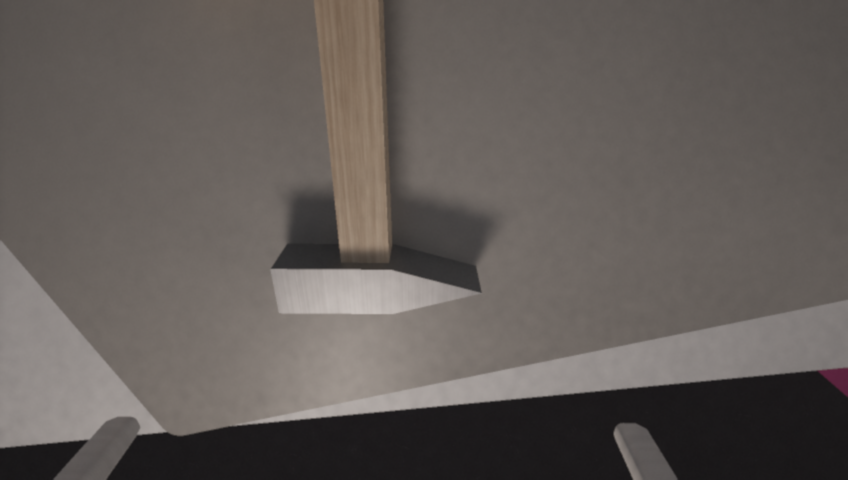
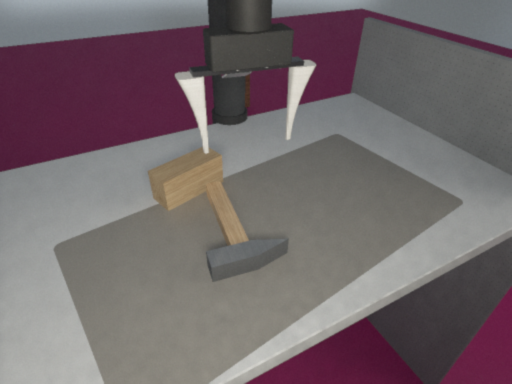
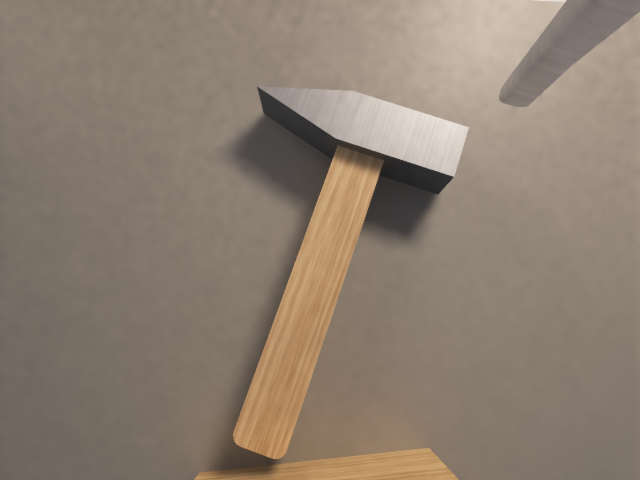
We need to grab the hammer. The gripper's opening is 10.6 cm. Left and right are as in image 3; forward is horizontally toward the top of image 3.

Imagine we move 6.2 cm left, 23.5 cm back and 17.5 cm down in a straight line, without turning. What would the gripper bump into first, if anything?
The block
